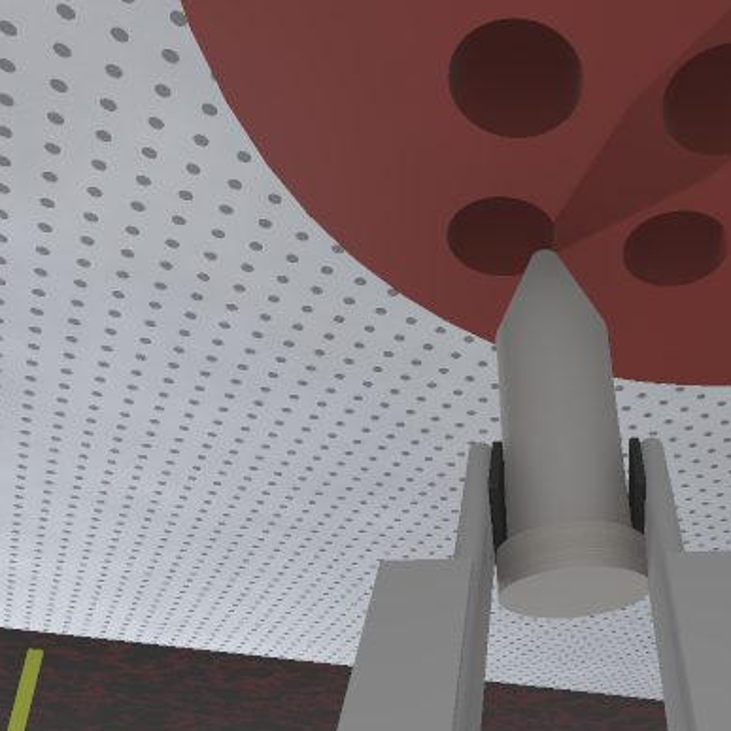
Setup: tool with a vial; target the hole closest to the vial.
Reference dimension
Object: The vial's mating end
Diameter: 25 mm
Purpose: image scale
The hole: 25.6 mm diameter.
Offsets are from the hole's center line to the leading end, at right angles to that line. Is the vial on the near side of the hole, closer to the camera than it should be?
No

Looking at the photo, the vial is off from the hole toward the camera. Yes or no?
No

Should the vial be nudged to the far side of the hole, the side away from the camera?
No

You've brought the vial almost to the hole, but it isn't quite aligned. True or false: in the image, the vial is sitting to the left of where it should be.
False

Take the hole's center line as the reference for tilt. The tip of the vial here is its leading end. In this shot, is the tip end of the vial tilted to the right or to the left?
It's tilted to the left.
